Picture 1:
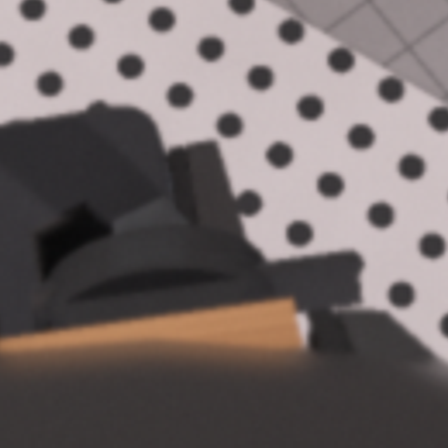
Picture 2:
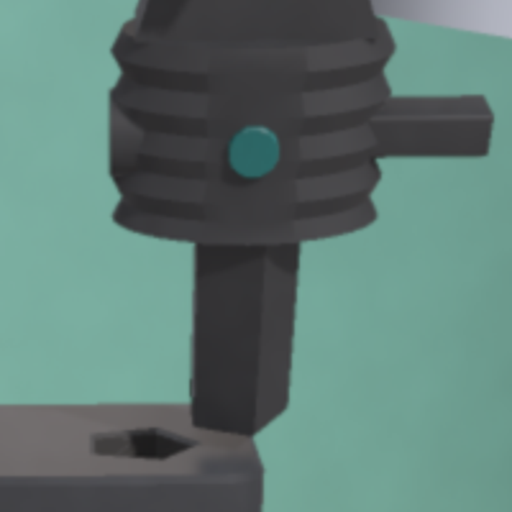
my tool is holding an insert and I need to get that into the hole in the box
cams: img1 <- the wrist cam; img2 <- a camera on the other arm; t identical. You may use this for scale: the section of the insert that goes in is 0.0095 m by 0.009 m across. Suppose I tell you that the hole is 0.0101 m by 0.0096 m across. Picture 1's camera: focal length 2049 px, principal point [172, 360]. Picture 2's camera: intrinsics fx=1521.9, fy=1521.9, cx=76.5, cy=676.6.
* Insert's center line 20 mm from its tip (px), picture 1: [156, 287]
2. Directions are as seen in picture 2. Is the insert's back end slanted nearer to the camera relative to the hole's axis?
Yes
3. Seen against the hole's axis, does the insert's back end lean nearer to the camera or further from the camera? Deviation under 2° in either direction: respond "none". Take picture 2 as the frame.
Nearer
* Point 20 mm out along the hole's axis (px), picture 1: [63, 246]
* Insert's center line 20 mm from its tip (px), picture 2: [244, 204]
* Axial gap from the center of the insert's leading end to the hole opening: 3.0 mm
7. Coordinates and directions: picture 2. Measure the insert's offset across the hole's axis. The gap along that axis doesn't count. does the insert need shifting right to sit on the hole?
no
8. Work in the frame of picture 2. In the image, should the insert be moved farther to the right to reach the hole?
No
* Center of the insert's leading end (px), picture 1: [155, 240]
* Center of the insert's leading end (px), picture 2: [234, 411]
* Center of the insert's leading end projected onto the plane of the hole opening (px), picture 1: [156, 242]
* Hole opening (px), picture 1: [77, 254]
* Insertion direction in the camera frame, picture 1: [0.02, -0.01, 1.00]
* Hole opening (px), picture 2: [140, 443]
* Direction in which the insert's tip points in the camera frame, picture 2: [0.02, 0.76, 0.65]
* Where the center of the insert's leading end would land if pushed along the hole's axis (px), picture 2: [233, 442]
